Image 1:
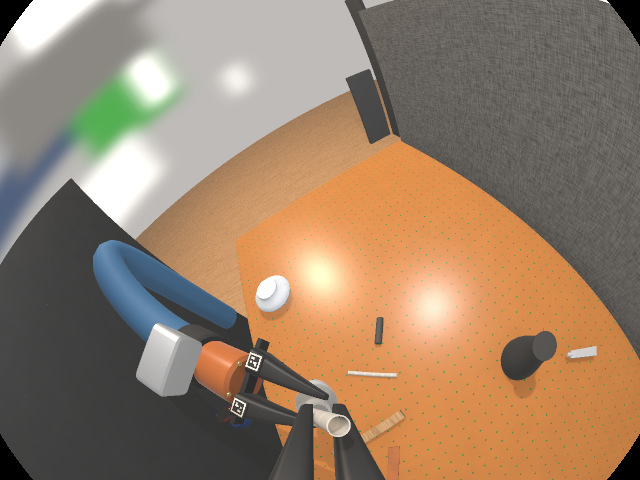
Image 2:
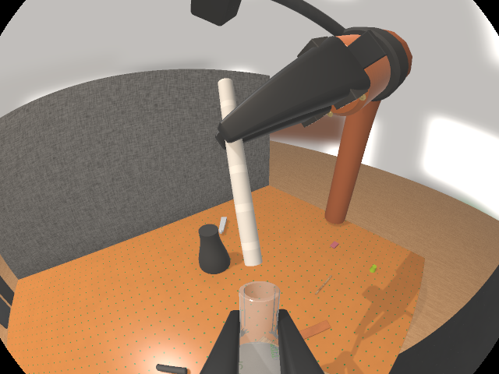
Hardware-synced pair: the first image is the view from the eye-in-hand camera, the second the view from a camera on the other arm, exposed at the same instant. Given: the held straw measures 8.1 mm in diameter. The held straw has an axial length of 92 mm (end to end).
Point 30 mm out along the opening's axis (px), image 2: (260, 237)
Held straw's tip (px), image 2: (253, 263)
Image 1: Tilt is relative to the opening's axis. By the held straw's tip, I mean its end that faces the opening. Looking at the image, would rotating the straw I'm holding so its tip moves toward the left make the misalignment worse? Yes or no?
Yes
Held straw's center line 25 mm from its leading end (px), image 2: (244, 209)
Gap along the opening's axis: 20.1 mm
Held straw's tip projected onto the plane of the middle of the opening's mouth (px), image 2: (253, 298)
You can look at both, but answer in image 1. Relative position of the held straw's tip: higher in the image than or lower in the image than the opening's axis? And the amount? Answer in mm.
5.7 mm higher
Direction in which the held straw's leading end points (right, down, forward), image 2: [0.16, 0.98, -0.10]
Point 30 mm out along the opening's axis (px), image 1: (319, 422)
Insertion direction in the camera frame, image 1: [-0.03, 0.52, 0.85]
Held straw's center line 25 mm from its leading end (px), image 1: (312, 414)
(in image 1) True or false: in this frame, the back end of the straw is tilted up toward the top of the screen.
True
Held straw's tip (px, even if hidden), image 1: (308, 412)
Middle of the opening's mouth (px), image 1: (318, 414)
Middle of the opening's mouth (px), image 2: (259, 290)
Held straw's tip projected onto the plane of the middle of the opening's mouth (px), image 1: (308, 407)
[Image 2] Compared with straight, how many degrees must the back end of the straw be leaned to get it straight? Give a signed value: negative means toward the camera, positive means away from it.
-4°
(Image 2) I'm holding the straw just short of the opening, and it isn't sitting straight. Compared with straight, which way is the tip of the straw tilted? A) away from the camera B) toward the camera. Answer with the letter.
B
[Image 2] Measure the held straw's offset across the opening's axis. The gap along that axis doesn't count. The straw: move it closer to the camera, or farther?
Farther
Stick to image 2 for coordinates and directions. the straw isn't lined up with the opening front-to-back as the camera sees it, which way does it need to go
back, away from the camera
